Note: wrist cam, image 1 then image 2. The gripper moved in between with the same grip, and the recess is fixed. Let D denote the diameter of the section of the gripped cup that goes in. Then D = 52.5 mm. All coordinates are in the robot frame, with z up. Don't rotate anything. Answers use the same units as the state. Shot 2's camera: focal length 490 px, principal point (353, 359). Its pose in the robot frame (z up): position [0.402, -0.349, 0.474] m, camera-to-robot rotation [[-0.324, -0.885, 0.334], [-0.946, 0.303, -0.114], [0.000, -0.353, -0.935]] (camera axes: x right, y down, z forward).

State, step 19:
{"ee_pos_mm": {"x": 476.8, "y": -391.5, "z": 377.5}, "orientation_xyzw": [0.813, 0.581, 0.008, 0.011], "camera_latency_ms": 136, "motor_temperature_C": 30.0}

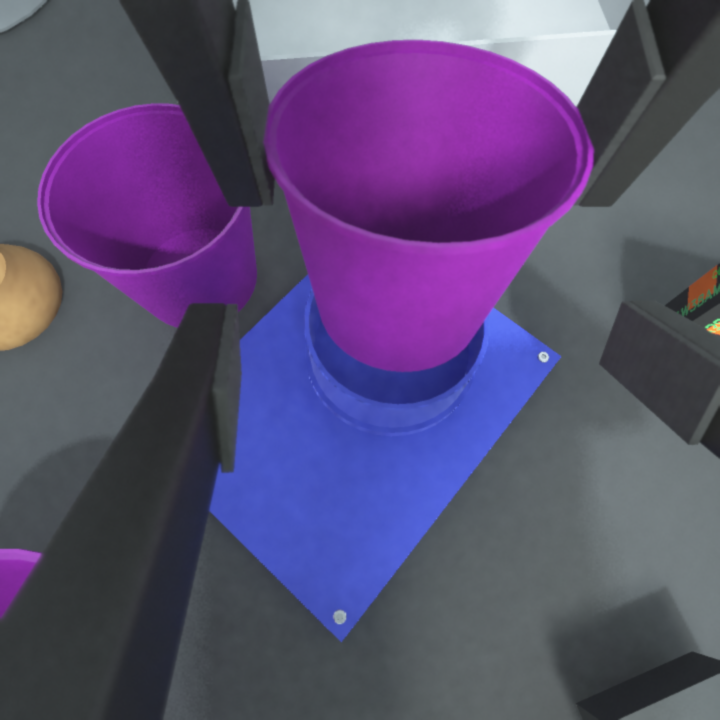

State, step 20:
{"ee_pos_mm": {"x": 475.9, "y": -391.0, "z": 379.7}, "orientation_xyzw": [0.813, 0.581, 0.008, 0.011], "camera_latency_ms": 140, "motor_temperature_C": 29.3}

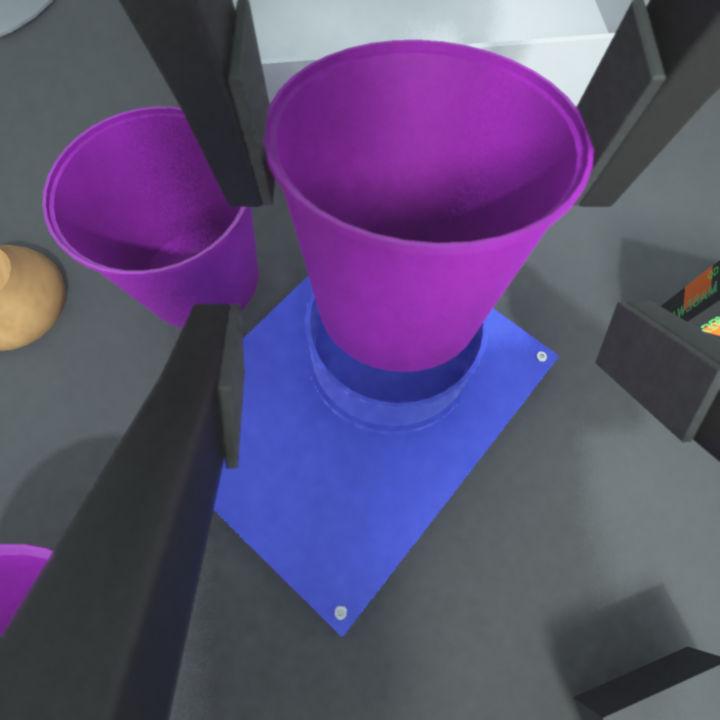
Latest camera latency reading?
140 ms
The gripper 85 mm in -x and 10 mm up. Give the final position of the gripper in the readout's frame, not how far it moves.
{"x": 390.9, "y": -391.0, "z": 389.7}
